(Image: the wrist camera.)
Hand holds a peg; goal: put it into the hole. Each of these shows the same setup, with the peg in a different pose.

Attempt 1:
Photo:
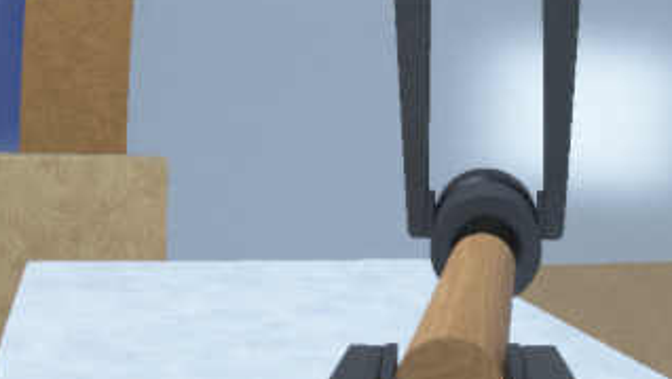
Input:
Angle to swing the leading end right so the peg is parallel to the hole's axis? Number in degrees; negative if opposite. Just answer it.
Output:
-3
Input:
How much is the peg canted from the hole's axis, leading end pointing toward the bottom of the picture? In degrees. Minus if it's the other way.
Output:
3
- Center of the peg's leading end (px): (481, 266)

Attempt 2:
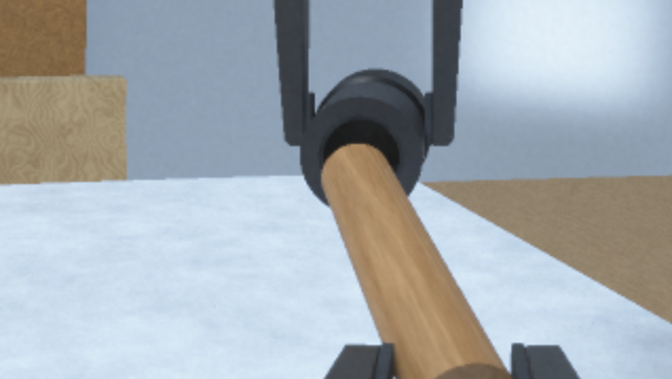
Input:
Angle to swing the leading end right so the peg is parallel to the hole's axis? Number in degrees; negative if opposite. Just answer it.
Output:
16
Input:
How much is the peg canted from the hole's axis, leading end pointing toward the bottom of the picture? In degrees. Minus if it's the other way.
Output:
-9
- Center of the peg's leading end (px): (355, 176)

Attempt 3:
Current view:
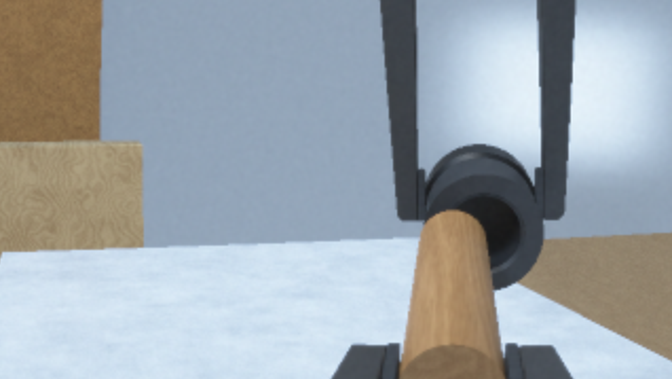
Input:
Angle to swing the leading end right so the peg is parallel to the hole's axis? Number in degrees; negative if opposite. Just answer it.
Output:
0
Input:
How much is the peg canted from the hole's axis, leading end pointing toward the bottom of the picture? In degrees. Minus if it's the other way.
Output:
0
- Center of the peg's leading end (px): (452, 243)
